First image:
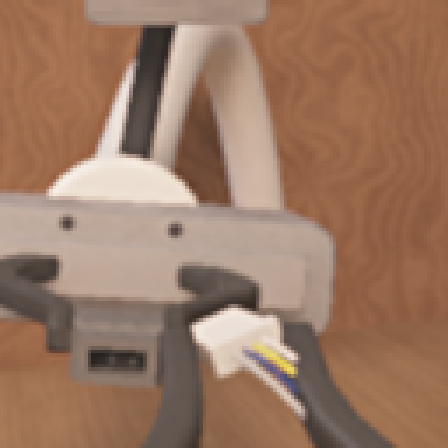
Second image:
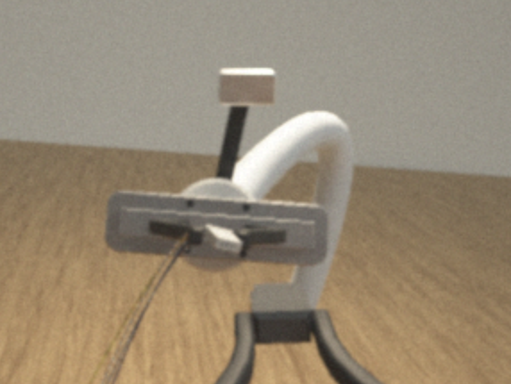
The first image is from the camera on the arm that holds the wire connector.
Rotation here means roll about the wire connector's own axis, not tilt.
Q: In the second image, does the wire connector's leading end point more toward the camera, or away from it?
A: Toward

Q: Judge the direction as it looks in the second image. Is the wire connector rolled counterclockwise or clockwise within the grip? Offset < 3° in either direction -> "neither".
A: Clockwise
